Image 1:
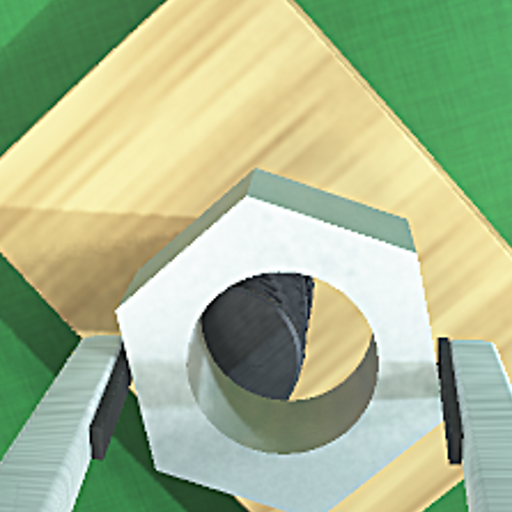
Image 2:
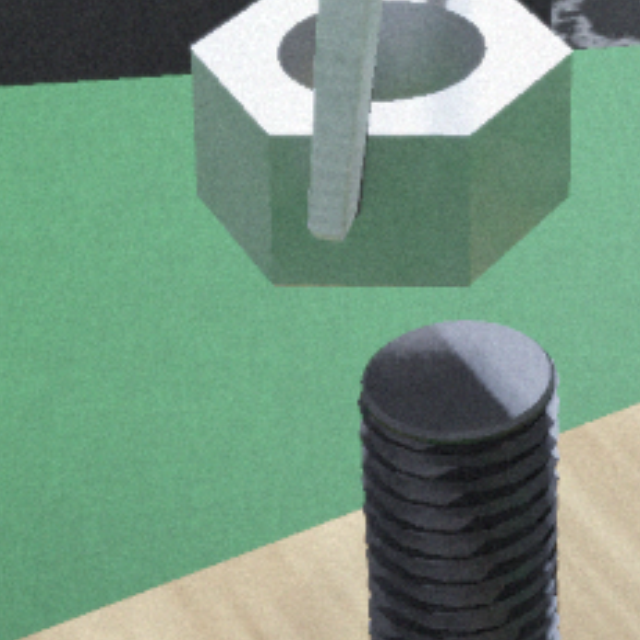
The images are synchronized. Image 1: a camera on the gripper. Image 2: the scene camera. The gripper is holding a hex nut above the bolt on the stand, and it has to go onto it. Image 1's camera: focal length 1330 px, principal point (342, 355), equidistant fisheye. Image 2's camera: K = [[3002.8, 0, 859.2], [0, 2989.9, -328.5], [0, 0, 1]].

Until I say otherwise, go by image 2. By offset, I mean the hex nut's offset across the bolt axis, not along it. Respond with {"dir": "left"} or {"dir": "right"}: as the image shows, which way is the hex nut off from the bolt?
{"dir": "left"}

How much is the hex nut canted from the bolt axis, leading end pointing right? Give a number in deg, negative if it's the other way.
-1

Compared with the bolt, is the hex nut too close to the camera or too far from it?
Too far

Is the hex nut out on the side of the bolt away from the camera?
Yes
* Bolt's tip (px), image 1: (228, 358)
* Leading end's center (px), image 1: (287, 319)
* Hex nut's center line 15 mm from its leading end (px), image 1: (283, 351)
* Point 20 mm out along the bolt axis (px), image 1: (215, 401)
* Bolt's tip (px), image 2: (458, 374)
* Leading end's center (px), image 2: (384, 197)
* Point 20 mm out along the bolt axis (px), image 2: (455, 233)
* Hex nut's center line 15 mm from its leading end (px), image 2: (382, 89)
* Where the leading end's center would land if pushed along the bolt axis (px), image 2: (388, 315)
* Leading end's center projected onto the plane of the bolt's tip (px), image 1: (293, 289)

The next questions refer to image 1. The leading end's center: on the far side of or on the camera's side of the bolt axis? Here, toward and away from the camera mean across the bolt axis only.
Camera's side
